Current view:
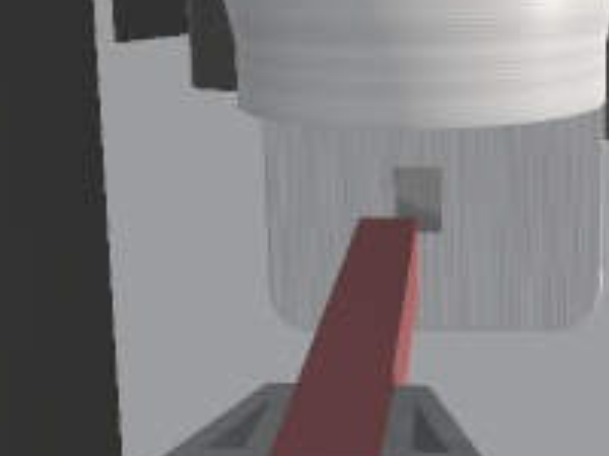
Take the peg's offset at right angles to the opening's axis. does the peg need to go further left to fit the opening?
no

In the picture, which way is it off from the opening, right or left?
left

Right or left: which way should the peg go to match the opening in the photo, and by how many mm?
Right, 3.1 mm
